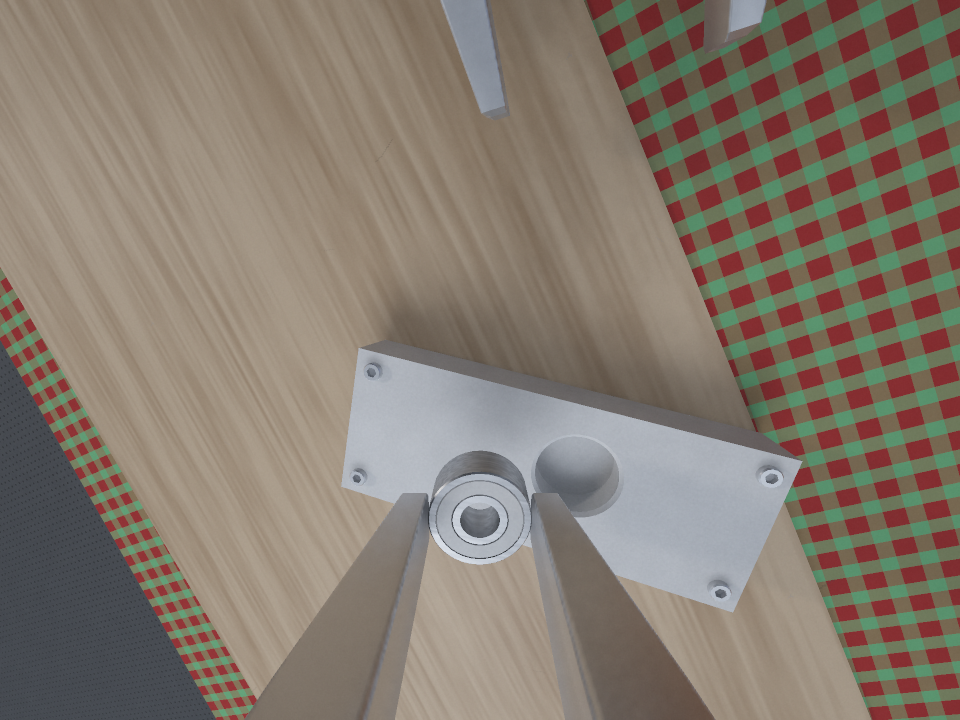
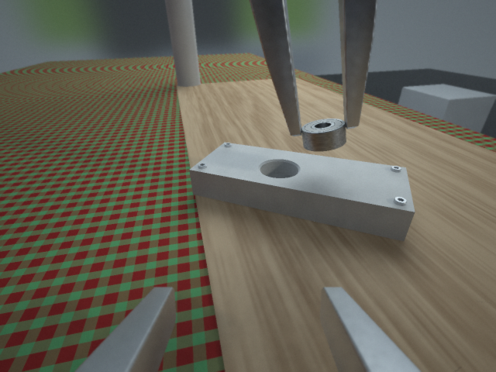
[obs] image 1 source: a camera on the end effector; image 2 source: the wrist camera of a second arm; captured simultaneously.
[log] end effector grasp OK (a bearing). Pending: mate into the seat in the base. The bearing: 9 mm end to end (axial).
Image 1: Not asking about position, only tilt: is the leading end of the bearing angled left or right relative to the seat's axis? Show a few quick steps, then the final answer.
Leading end at [479, 493]
10 mm back along its center line: [479, 522]
If it were straight, that would be at [470, 521]
The difference has a component of 9.7 px right
At about 4.97 px/mm, that's 9.7 / 4.97 = 2.0 mm
Its rear end leans asin(2.0 / 10) = 12° that way, so its leading end points left
Answer: Left

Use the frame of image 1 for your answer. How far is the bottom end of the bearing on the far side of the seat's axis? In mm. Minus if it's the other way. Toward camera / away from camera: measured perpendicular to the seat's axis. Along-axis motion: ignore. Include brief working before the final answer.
Image 1: leading end at [479, 493], seat at [576, 476]
Image 2: leading end at [324, 143], seat at [279, 168]
Let g be the gap along the axis, d the offset away from image 1's camera, and s the offset to the right in image 1
s ≈ -22.7 mm
In image 1 it looks 2.5 mm out along the axis: 0.49 g + 0.85 d + 0.2 s = 2.5
In image 2 it looks 13.5 mm out along the axis: 0.89 g + 0.45 d + 0.06 s = 13.5
Solving: g = 17.7 mm, d = -1.9 mm
Answer: -1.9

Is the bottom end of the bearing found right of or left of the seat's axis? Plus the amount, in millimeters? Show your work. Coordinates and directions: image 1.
Leading end at [479, 493], seat at [576, 476]
Gap along the axis ≈ 17.5 mm
Pushed straight in, it lands at [492, 458]
Its miss has a component of 85.6 px left
Scale that way ≈ 3.77 px/mm
Offset = 85.6 / 3.77 = 22.7 mm
Answer: Left, 22.7 mm
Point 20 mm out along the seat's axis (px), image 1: [582, 525]
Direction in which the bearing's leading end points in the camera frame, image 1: [0.00, -0.20, 0.98]
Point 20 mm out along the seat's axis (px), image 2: [280, 134]
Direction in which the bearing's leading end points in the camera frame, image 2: [0.21, 0.86, 0.46]
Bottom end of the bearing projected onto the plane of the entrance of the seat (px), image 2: [320, 173]

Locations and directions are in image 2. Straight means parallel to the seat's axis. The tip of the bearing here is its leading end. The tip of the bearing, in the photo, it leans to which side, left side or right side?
right

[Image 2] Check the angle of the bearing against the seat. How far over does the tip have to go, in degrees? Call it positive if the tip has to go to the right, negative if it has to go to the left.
-11°
